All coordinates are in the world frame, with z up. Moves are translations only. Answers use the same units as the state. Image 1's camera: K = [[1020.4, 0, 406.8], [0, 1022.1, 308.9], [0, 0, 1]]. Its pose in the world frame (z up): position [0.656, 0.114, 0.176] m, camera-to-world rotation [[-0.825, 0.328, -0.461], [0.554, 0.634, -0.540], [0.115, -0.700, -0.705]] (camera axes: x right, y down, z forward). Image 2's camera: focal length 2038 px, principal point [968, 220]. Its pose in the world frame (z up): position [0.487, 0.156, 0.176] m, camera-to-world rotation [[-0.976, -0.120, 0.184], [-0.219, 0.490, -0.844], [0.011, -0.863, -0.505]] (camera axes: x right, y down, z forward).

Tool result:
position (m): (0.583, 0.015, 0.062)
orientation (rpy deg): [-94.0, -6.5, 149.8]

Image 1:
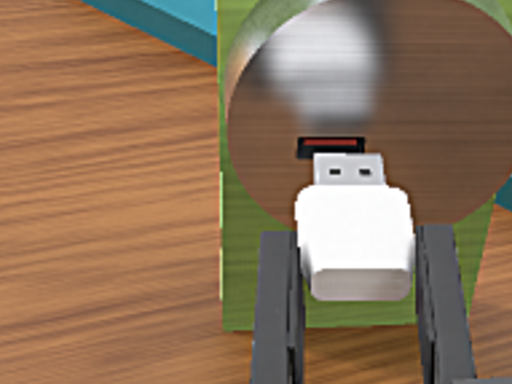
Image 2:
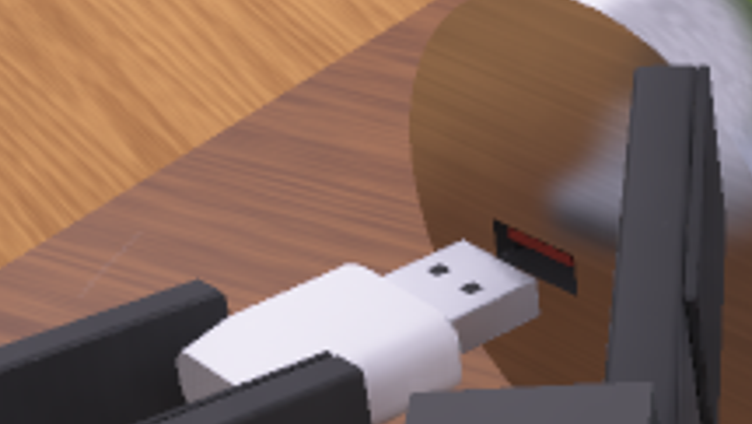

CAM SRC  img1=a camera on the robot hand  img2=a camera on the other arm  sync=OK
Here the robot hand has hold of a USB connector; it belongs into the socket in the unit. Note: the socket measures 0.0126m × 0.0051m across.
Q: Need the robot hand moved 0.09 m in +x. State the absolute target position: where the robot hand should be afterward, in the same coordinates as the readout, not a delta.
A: (0.673, 0.015, 0.062)
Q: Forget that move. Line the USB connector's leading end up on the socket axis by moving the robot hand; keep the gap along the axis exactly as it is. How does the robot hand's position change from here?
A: (0.002, -0.001, -0.001)
